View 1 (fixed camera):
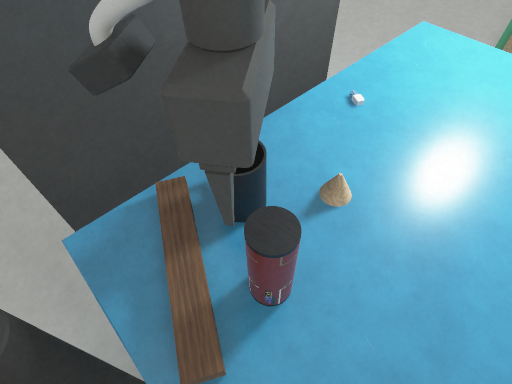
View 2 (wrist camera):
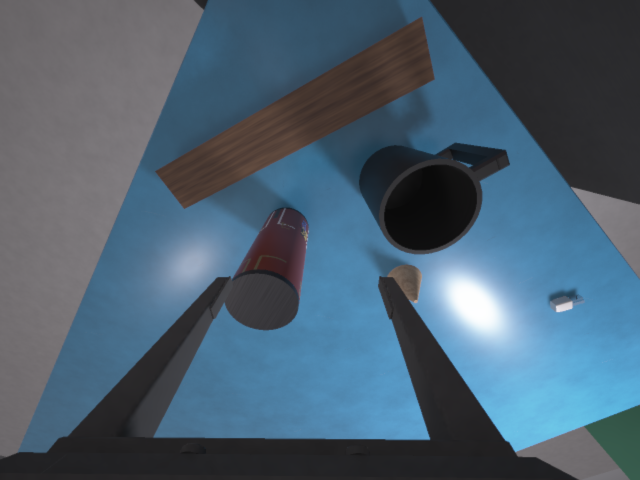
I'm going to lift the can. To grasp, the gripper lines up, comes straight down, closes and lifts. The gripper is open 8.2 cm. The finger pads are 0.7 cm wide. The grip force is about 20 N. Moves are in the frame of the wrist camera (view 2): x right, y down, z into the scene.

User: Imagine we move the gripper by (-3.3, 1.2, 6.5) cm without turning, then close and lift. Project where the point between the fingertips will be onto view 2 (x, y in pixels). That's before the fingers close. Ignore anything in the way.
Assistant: (270, 281)

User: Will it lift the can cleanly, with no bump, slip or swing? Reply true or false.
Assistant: true

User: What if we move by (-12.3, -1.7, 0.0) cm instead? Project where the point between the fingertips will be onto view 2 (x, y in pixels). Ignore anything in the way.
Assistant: (86, 251)

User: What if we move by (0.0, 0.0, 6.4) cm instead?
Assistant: (310, 267)
